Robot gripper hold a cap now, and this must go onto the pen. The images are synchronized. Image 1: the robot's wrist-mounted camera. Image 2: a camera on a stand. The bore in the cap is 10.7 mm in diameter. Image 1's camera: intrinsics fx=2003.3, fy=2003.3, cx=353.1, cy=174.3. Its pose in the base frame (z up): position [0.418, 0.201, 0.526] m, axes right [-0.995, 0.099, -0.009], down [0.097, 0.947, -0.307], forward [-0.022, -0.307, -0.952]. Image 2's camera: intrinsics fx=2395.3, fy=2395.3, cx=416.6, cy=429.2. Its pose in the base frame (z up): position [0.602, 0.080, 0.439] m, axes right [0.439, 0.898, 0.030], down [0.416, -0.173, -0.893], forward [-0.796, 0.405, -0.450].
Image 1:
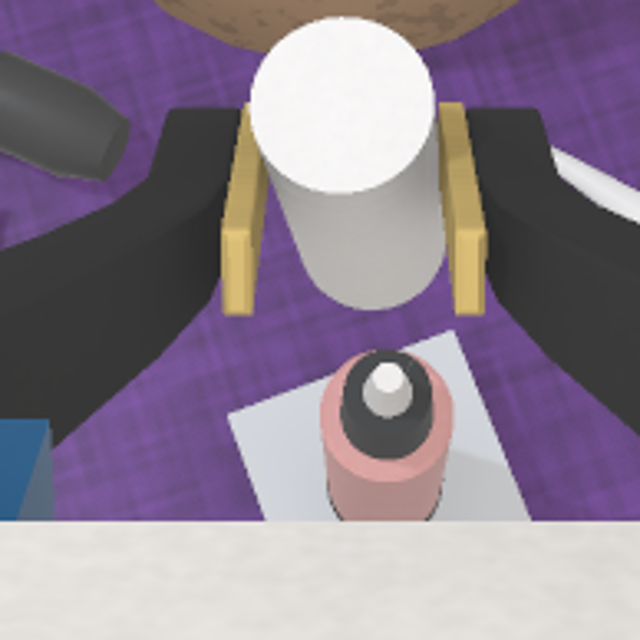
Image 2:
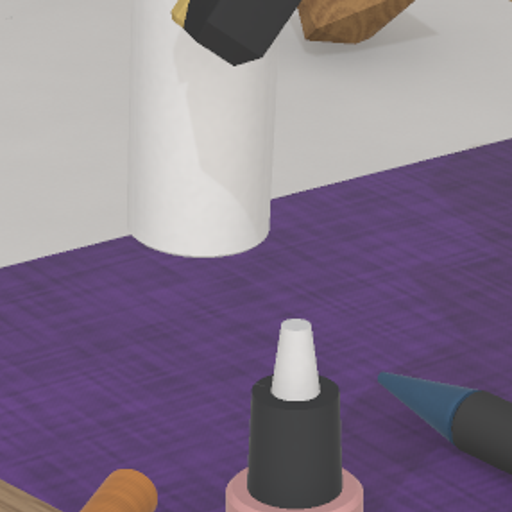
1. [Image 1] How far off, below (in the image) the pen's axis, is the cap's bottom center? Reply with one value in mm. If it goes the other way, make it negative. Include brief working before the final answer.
Bottom at [372, 238], pen at [388, 377]
Gap along the axis ≈ 11.4 mm
Pushed straight on, it lands at [372, 272]
Its miss has a component of 104.3 px toward the top of the picture
Scale that way ≈ 10.57 px/mm
Offset = 104.3 / 10.57 = 9.9 mm
Answer: -9.9
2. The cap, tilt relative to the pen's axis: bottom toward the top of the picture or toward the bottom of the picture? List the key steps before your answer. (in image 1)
Bottom at [372, 238]
30 mm back along its center line: [349, 137]
If it were straight, that would be at [372, 125]
The difference has a component of 11.6 px toward the bottom of the picture
At about 12.9 px/mm, that's 11.6 / 12.9 = 0.9 mm
Its top leans asin(0.9 / 30) = 2° that way, so its bottom points toward the top of the picture
Answer: up
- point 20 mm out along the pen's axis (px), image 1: [390, 325]
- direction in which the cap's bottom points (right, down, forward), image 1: [0.07, 0.28, 0.96]
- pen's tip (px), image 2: [296, 324]
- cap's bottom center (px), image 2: [197, 228]
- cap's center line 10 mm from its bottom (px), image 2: [201, 125]
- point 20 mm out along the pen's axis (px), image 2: [297, 123]
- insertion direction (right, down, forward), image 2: [-0.03, 0.89, 0.45]
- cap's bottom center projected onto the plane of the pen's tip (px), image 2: [199, 343]
